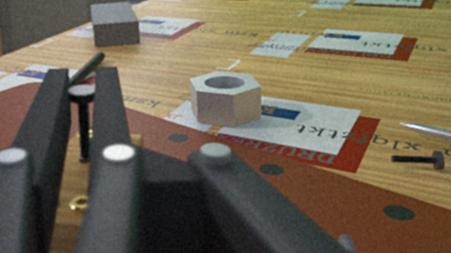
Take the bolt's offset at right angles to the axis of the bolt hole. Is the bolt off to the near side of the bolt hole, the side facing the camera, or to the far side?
far
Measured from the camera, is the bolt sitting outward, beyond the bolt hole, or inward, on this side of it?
Outward
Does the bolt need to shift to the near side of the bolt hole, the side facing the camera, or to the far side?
near
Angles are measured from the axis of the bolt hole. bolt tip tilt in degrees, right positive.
-2
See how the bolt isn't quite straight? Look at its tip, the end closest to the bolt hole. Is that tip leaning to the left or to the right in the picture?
Left
